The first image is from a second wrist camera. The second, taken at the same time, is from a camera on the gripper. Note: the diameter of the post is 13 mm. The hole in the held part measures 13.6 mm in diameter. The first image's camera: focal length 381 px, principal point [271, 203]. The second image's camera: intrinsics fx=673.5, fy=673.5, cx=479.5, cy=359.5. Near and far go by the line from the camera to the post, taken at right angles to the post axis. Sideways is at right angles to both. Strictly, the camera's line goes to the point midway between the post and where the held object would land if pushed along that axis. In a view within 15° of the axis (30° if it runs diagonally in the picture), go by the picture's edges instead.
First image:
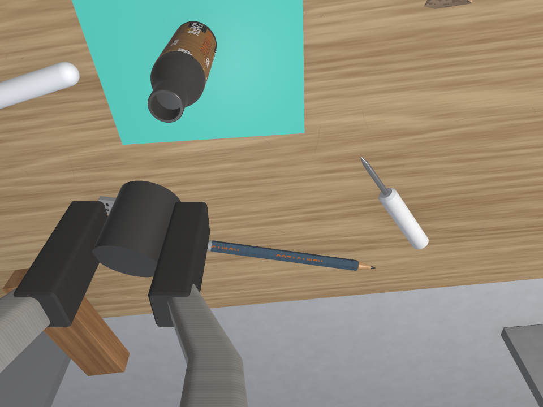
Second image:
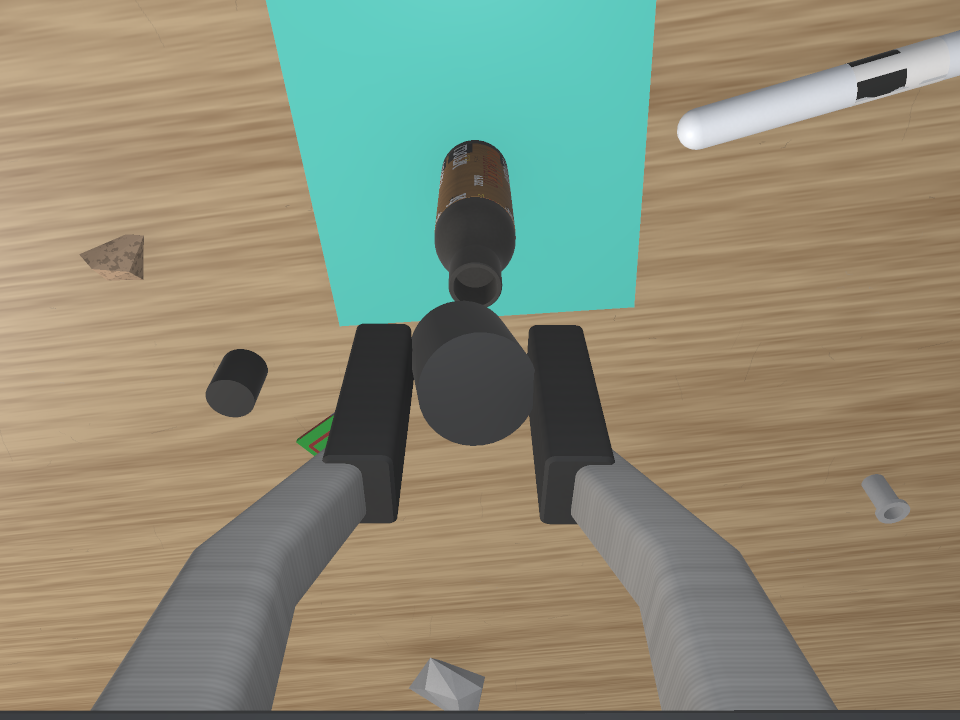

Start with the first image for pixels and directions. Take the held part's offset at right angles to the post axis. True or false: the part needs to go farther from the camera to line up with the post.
False
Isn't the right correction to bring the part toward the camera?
Yes
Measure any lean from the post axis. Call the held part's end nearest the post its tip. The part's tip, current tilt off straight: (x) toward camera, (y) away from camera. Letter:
x
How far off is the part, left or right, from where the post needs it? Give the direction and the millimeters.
7.4 mm right
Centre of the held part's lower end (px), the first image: [152, 199]
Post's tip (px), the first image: [165, 106]
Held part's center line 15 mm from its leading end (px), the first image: [134, 243]
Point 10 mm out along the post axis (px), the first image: [159, 119]
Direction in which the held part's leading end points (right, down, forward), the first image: [0.14, -0.82, 0.56]
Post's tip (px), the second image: [475, 287]
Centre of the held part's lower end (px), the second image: [460, 350]
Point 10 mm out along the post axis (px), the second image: [475, 308]
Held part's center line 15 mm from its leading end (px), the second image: [472, 377]
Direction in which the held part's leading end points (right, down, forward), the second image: [-0.16, -0.31, 0.94]
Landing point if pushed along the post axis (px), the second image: [463, 247]
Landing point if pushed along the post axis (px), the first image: [177, 132]
